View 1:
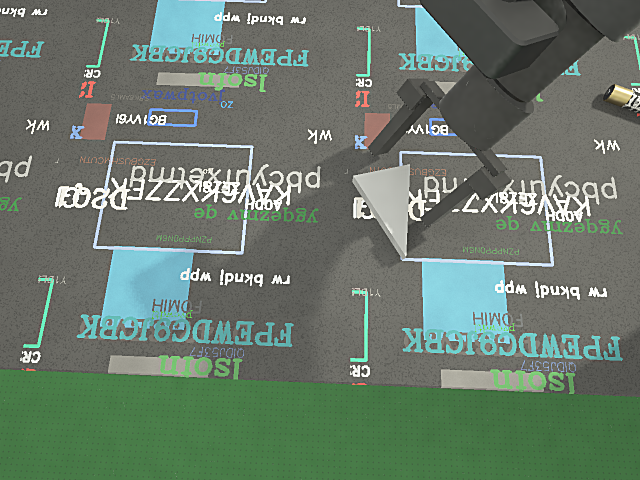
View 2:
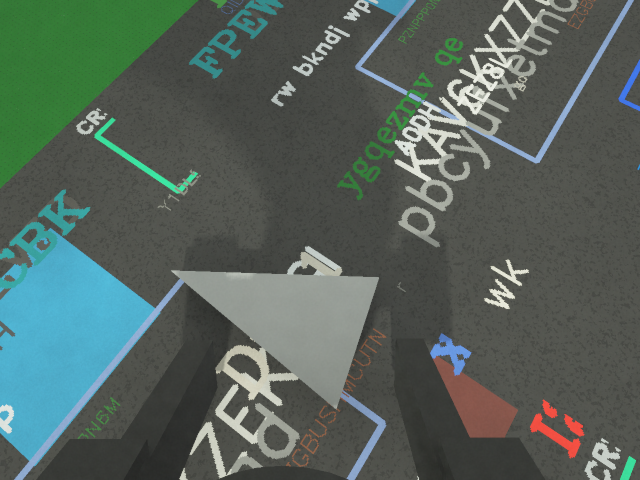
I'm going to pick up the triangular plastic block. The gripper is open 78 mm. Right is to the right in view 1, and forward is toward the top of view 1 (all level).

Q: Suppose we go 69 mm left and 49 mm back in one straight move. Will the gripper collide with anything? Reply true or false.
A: true
